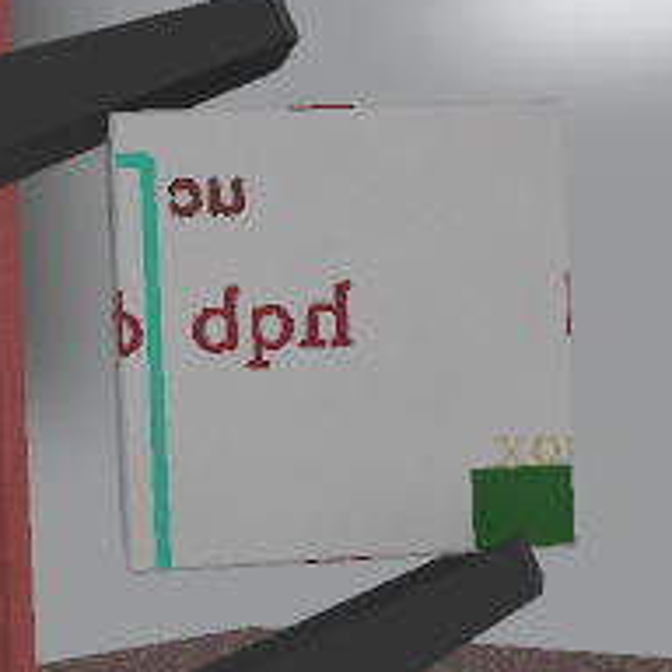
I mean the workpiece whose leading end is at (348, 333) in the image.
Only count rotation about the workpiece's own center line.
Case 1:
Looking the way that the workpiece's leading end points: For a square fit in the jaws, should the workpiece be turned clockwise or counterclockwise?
Clockwise
